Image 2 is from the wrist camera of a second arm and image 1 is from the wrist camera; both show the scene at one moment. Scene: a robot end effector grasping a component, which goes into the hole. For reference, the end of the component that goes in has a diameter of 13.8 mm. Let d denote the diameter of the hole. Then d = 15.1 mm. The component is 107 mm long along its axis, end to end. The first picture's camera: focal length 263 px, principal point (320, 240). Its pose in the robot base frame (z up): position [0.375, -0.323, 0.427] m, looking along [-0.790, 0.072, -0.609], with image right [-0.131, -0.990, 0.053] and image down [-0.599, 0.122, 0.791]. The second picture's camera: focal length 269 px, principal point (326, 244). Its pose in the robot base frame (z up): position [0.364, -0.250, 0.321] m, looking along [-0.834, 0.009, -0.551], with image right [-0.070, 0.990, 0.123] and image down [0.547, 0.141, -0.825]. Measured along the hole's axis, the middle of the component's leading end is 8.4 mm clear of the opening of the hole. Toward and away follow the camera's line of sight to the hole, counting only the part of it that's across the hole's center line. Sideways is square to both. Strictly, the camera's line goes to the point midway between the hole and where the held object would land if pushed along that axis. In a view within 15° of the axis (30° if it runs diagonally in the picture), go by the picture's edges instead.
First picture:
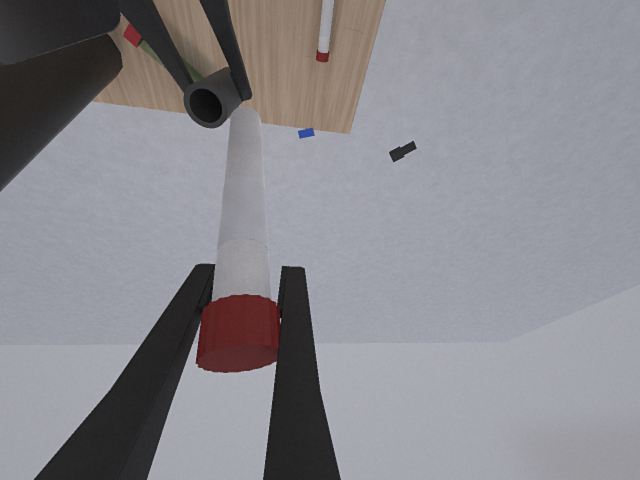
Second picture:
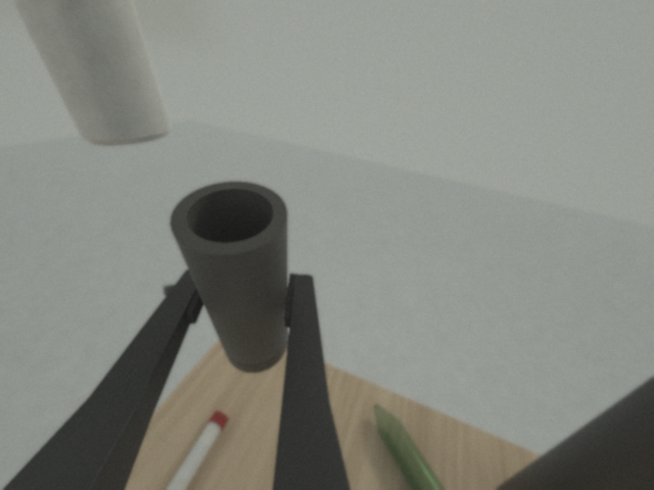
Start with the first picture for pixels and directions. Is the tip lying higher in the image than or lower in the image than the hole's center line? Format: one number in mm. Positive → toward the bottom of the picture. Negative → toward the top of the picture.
4.4
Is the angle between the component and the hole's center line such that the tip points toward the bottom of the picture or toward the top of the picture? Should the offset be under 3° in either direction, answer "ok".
up
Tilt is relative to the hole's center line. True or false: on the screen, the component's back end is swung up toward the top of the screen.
False
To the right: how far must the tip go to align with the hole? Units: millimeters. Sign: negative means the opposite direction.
-20.0
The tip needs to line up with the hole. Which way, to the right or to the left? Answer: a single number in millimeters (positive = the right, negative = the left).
-20.0
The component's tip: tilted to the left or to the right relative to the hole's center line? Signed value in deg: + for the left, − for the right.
8.5
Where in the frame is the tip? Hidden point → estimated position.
(246, 120)
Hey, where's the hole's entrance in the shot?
(206, 106)
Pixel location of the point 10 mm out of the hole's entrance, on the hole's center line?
(199, 111)
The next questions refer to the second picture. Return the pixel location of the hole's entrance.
(231, 212)
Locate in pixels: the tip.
(131, 136)
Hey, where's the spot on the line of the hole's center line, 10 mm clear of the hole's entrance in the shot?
(221, 164)
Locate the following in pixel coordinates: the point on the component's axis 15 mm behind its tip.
(88, 29)
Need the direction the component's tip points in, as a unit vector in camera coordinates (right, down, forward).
[0.00, 0.82, 0.57]
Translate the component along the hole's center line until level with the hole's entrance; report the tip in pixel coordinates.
(148, 176)
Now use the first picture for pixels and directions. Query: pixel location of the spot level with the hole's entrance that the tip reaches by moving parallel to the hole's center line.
(249, 115)
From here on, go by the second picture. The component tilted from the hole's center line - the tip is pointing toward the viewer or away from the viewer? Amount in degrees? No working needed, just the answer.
toward, 13.3°
